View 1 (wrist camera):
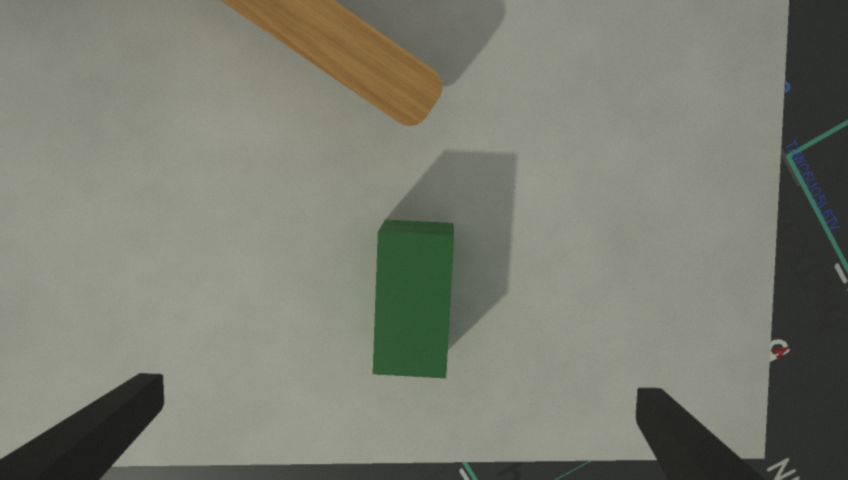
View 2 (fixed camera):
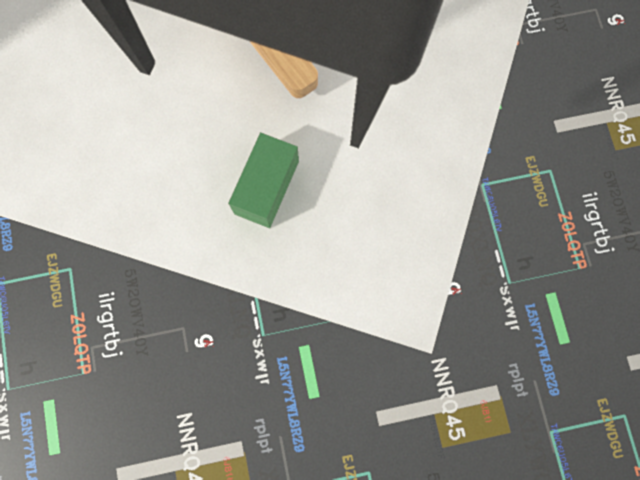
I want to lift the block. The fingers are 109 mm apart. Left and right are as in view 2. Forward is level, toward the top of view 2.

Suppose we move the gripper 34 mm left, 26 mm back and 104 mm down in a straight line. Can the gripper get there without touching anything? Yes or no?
Yes
